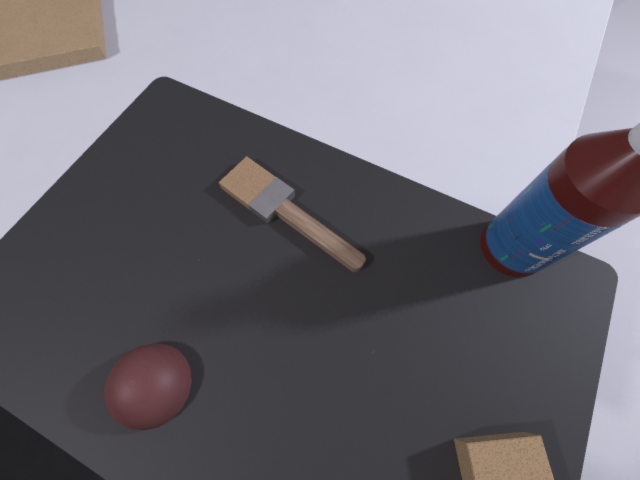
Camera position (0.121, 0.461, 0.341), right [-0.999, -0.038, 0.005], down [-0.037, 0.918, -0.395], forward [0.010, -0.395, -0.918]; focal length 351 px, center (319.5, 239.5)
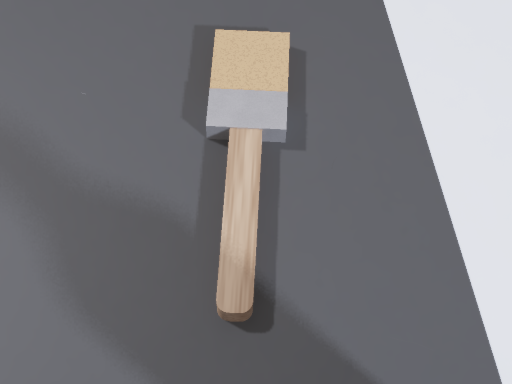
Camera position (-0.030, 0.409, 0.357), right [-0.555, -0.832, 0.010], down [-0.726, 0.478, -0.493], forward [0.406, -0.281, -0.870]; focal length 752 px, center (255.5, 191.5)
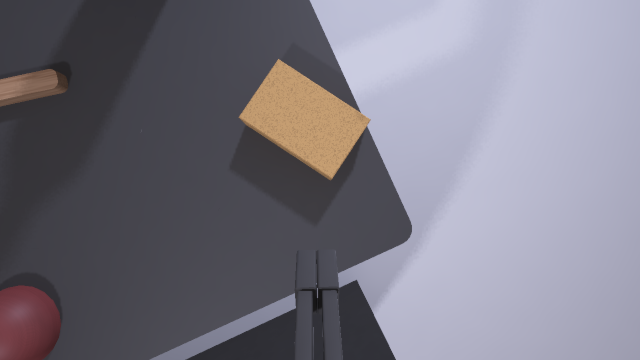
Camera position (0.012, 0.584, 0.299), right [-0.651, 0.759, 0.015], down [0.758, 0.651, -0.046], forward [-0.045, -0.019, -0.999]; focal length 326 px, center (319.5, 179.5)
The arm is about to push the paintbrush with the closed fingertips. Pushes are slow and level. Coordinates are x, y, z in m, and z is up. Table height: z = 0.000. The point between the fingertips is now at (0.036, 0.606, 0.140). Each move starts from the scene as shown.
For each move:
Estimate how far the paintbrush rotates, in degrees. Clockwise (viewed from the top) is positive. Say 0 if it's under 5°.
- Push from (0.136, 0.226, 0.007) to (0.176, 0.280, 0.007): -13
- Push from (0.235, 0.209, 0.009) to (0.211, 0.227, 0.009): 0
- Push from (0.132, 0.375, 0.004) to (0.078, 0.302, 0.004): -25
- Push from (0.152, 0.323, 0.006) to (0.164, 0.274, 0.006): -11
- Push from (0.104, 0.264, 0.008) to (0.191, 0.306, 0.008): 41
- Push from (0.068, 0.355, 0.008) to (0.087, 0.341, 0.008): 0
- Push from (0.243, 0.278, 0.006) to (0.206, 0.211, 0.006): 31
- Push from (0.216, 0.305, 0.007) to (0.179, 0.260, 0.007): 21
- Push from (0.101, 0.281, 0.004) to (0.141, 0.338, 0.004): 31
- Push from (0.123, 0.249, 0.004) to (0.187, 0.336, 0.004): 49
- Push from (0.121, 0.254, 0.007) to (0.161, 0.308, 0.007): 28
